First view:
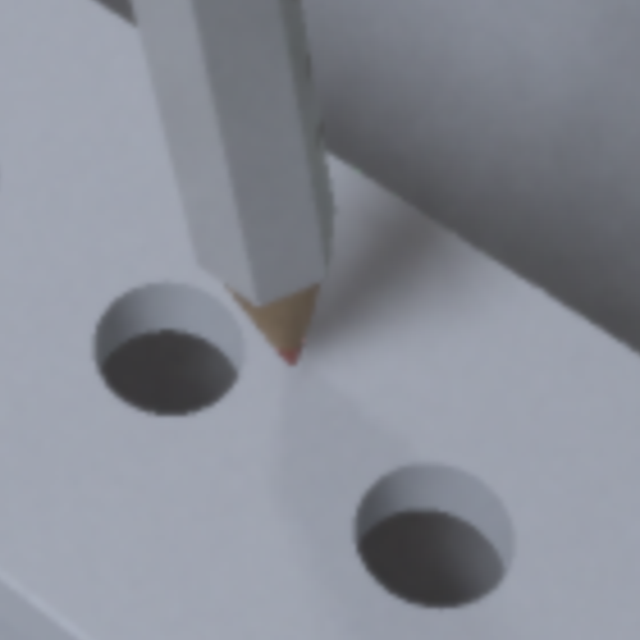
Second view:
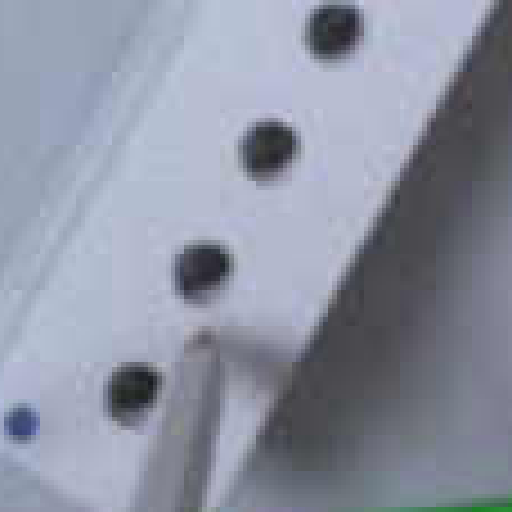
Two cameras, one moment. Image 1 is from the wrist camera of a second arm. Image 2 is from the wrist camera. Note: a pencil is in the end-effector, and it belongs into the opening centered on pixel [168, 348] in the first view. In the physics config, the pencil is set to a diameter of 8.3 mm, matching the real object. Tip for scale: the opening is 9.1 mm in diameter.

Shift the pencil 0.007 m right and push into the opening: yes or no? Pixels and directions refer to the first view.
No. That move goes the wrong way. Tilt the pencil's tail end 6 deg right and 7 deg farther from the camera, pivoting on its leading end. Shift the pencil 0.007 m left. Then slide it straight in.
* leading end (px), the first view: (291, 359)
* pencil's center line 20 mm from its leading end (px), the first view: (263, 222)
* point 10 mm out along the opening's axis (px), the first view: (168, 262)
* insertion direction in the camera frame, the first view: [0.10, 0.65, 0.75]
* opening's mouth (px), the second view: (204, 274)
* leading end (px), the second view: (206, 329)
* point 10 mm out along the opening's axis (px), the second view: (208, 304)
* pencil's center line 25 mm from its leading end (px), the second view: (191, 396)
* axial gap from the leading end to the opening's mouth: 0.000 m
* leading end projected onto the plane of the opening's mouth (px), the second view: (206, 328)
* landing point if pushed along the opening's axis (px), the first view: (291, 361)
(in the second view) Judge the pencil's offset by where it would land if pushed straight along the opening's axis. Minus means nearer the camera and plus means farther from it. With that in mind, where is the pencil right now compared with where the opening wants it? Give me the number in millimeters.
+7 mm
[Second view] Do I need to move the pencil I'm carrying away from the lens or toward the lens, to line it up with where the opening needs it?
I need to move it toward the lens.
